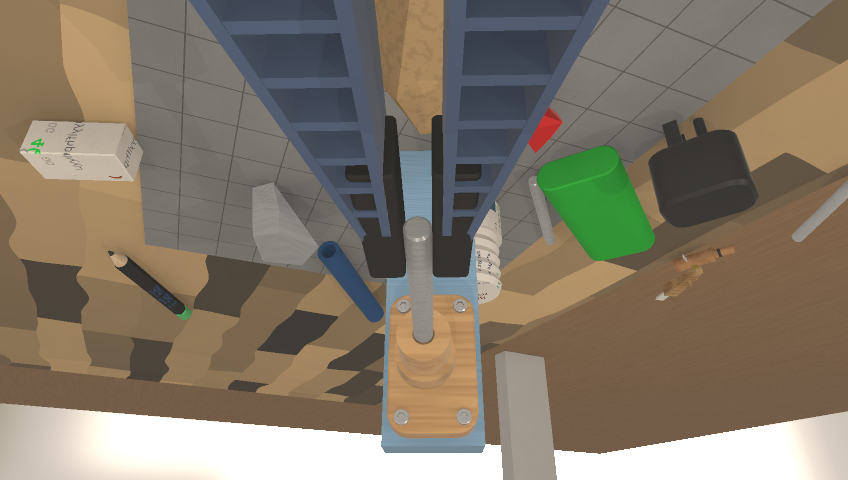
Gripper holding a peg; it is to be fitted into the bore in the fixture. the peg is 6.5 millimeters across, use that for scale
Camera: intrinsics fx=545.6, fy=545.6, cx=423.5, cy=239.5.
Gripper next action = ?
It's lined up and straight, so guide it straight in.
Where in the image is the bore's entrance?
(423, 333)
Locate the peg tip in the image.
(423, 333)
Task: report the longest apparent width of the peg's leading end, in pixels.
16 px
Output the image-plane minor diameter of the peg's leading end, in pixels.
15 px
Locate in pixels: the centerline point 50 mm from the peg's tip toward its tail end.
(419, 268)
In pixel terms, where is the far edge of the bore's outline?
(422, 323)
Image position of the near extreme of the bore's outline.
(424, 343)
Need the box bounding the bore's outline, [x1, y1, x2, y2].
[413, 323, 433, 343]
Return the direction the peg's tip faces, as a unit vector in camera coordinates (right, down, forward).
[0.02, 0.48, 0.88]
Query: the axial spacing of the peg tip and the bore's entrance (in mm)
0.5 mm
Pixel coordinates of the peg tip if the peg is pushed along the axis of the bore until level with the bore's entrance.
(423, 334)
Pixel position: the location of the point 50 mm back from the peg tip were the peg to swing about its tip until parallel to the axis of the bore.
(418, 268)
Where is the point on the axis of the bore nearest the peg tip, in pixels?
(423, 333)
